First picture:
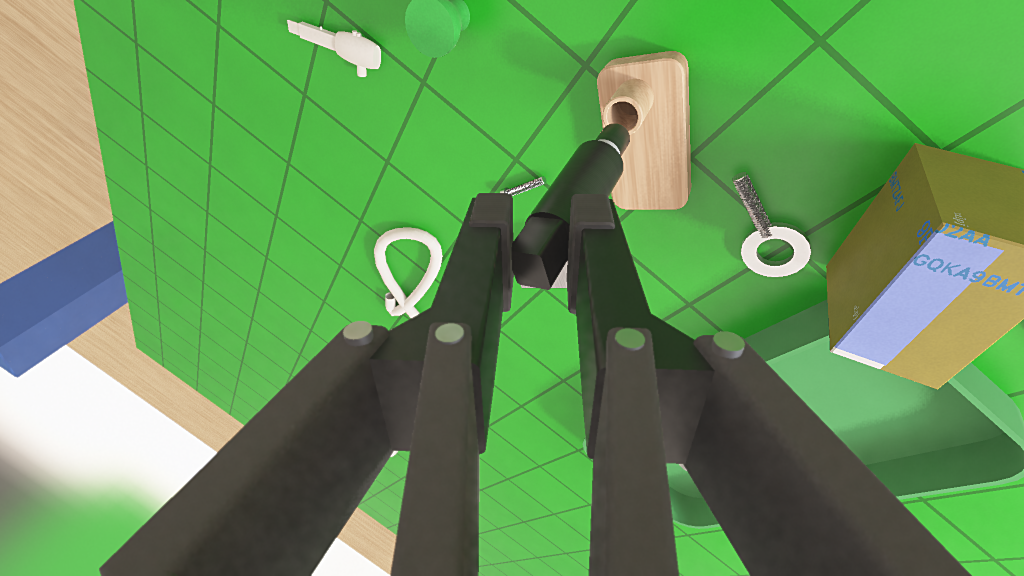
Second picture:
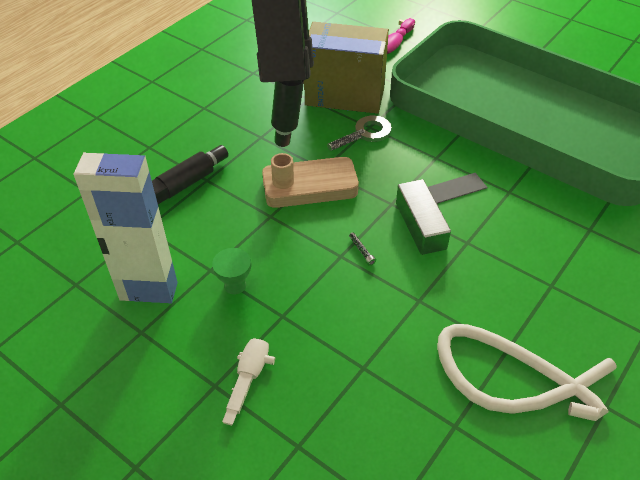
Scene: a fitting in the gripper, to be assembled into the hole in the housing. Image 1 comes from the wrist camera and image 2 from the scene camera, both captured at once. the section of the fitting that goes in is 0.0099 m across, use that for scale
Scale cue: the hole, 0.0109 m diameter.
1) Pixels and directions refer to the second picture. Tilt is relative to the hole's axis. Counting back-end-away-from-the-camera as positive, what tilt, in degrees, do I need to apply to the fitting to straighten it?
5 degrees
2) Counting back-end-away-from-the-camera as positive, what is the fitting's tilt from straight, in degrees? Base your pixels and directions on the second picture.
-5 degrees
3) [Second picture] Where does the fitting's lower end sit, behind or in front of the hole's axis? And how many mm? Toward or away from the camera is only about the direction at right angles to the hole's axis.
1.6 mm behind
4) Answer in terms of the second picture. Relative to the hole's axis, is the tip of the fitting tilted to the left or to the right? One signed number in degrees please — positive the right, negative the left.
-7
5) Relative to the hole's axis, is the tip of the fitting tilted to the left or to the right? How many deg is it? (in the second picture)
7 deg left
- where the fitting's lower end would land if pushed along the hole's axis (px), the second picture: (283, 158)
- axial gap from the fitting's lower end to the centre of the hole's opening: 14.0 mm
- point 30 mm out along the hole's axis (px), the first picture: (597, 154)
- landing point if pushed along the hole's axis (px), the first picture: (626, 119)
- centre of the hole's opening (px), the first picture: (622, 117)
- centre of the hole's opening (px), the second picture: (281, 160)
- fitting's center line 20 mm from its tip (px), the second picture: (285, 117)
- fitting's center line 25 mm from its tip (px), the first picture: (587, 180)
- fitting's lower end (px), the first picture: (616, 136)
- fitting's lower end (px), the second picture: (282, 141)
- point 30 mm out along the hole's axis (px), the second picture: (279, 122)
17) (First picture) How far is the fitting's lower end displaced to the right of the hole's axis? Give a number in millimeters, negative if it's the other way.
1.7
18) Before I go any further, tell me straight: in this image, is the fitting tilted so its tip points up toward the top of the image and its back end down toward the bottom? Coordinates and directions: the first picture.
Yes
